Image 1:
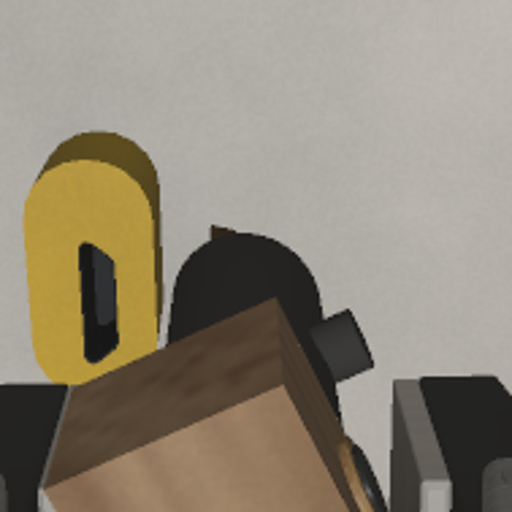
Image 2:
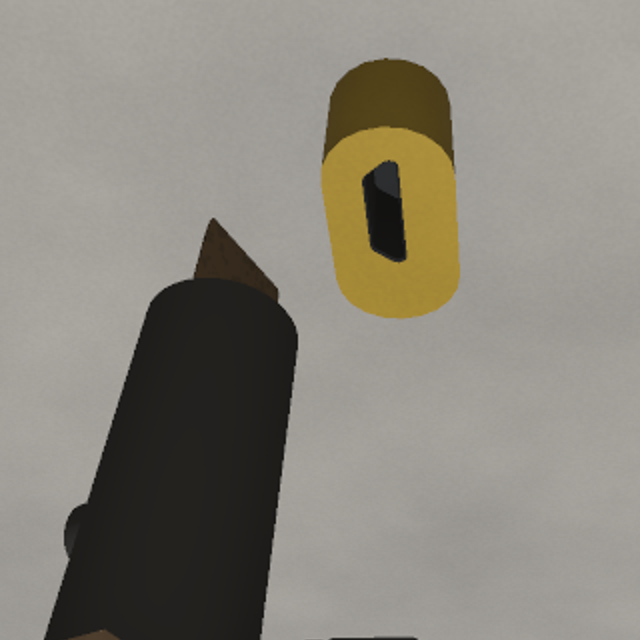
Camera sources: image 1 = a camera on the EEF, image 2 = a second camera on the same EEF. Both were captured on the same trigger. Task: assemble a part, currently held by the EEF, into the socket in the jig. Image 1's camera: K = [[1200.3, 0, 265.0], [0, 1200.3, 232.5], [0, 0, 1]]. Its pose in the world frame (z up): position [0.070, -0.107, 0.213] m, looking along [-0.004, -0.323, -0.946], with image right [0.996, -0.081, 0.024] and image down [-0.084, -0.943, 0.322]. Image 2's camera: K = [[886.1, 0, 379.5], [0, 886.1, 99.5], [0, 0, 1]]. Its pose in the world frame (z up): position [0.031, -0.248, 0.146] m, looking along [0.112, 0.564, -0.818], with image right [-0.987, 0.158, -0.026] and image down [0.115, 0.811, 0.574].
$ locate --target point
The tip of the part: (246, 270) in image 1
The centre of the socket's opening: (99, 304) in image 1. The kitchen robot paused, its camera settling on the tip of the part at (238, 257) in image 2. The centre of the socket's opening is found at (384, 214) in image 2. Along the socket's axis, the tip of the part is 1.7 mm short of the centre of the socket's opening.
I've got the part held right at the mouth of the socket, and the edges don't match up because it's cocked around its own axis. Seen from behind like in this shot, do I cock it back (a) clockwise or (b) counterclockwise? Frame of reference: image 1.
a
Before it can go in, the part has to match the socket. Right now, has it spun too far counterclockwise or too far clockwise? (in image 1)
counterclockwise
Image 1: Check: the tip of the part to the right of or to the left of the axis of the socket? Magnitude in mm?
right, 19.4 mm
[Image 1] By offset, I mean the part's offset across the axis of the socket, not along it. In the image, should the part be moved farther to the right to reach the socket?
No
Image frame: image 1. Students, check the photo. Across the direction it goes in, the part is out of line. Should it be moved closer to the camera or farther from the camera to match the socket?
Farther
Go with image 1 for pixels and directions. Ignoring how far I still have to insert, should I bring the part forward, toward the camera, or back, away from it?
I should bring it back.
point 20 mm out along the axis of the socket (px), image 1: (81, 365)
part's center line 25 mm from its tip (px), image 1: (247, 345)
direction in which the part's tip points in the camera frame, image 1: [-0.02, -0.32, 0.95]
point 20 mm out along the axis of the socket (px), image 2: (380, 331)
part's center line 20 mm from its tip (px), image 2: (212, 378)
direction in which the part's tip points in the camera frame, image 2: [0.03, -0.57, 0.82]
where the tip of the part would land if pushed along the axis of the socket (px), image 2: (240, 249)
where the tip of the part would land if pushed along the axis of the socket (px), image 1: (245, 266)
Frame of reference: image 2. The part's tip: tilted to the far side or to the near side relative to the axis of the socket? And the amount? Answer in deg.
0.0 degrees
